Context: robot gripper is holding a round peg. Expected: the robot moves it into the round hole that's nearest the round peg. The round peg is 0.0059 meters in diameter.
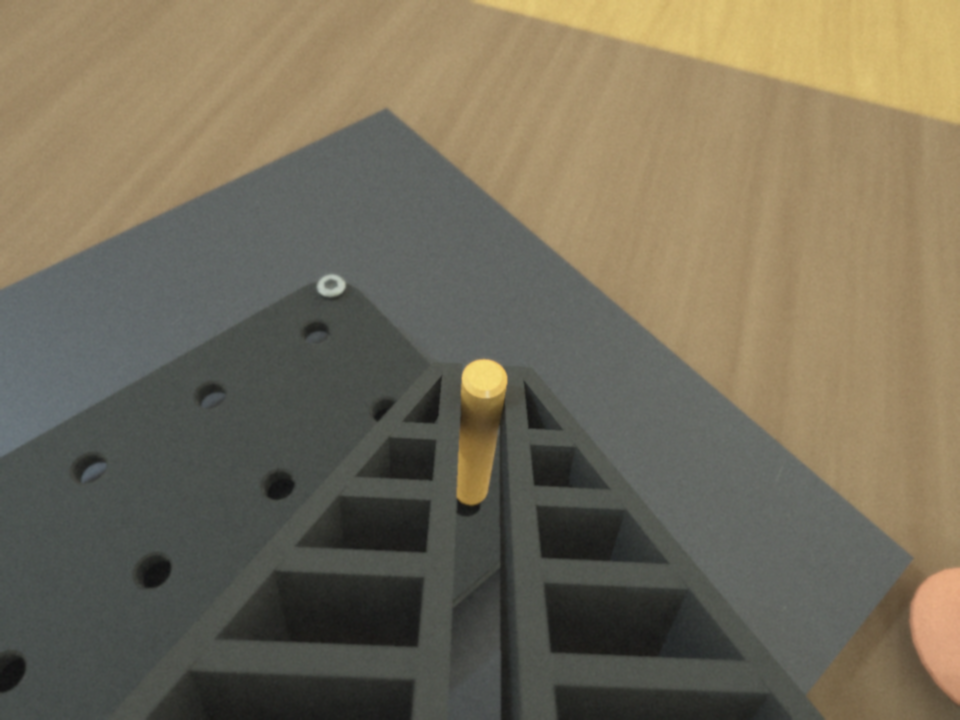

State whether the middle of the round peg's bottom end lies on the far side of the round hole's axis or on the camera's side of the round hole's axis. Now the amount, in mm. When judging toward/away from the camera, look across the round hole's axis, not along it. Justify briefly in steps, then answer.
Bottom at (470, 490), round hole at (466, 501)
Gap along the axis ≈ 18.6 mm
Pushed straight in, it lands at (466, 525)
Its miss has a component of 24.5 px towards the camera
Scale that way ≈ 4.71 px/mm
Offset = 24.5 / 4.71 = 5.2 mm
Answer: camera's side, 5.2 mm
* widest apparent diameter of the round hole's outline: 31 px
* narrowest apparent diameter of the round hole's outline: 29 px
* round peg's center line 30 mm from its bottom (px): (481, 408)
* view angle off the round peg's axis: 22°
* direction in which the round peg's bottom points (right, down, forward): [-0.06, 0.54, 0.84]
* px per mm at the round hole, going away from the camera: 4.6
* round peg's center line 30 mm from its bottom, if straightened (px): (481, 408)
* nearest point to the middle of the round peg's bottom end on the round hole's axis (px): (470, 463)
